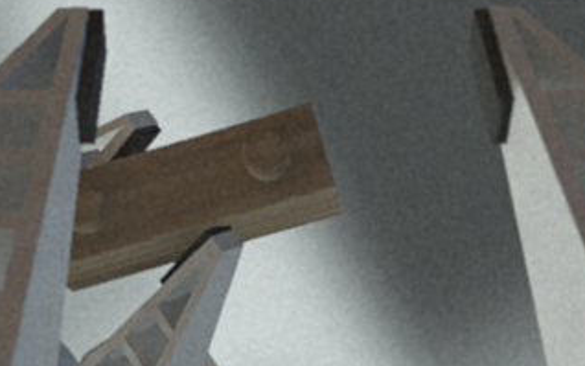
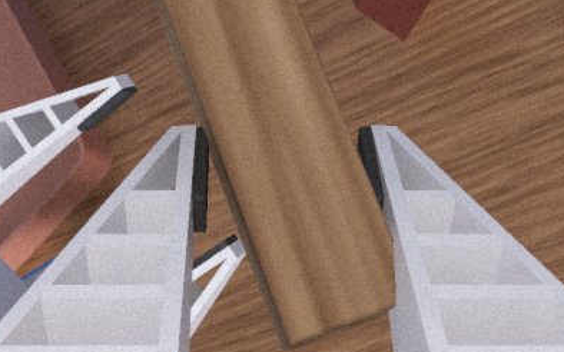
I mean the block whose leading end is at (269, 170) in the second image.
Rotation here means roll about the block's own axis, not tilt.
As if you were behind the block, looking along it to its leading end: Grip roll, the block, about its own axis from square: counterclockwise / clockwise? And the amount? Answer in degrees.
Counterclockwise, 20°
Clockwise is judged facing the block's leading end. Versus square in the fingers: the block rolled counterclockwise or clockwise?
Clockwise
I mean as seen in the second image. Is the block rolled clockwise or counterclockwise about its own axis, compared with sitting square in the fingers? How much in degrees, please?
Counterclockwise, 20°
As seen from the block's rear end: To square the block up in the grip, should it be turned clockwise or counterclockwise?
Clockwise
